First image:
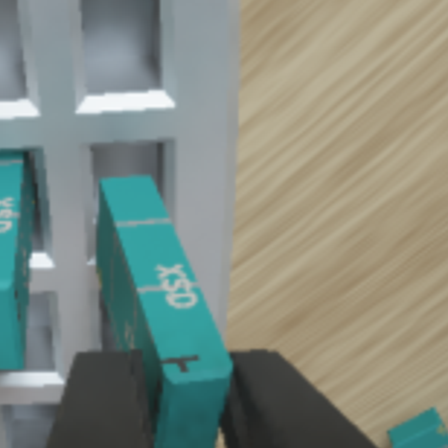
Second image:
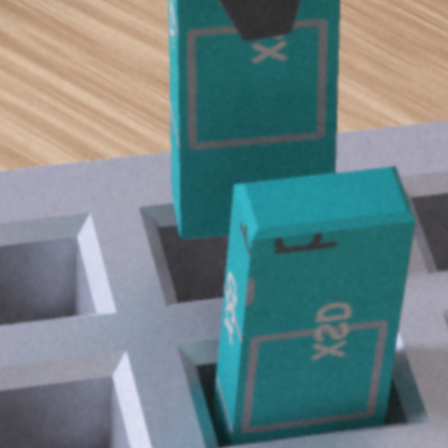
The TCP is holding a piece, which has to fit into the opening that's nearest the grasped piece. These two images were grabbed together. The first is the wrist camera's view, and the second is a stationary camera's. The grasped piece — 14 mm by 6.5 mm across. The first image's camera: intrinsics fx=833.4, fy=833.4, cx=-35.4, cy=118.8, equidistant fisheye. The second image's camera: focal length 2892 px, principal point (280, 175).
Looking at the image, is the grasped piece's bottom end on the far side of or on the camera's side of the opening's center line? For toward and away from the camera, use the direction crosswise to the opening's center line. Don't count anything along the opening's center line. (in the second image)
Camera's side
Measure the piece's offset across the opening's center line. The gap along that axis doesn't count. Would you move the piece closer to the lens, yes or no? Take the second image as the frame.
No
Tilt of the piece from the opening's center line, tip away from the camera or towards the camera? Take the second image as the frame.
Towards
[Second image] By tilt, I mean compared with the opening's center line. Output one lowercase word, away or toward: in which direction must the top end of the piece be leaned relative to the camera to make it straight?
toward
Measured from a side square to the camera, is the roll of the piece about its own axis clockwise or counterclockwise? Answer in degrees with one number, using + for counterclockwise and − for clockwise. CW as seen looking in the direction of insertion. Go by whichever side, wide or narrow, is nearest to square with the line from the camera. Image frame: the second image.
9
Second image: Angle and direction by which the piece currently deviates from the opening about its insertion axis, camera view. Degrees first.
5° clockwise
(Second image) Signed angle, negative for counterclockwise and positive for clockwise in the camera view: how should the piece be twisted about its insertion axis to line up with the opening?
-5°
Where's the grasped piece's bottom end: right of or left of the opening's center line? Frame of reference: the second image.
Left
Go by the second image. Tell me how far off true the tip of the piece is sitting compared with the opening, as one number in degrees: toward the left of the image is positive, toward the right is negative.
-4°
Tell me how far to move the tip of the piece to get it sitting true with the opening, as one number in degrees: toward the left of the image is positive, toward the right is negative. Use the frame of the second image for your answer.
4°
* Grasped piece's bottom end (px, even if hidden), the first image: (121, 221)
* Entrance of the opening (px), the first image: (129, 204)
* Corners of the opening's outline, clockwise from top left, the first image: (90, 153), (164, 148), (165, 252), (96, 256)
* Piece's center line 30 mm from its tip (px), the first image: (177, 383)
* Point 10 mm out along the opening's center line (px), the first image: (134, 250)
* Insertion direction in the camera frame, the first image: [0.10, -0.49, 0.87]
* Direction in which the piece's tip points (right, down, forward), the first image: [-0.04, -0.44, 0.90]
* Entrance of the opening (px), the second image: (258, 243)
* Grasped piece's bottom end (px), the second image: (252, 215)
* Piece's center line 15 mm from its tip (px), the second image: (253, 81)
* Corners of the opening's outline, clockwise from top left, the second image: (157, 216), (335, 195), (361, 270), (178, 292)
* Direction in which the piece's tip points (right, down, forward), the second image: [-0.01, 0.79, 0.61]
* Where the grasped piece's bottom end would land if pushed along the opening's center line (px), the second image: (248, 255)
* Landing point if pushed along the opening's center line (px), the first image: (119, 197)
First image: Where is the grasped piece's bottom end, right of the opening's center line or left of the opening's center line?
Left
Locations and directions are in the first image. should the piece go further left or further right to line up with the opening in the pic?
further right
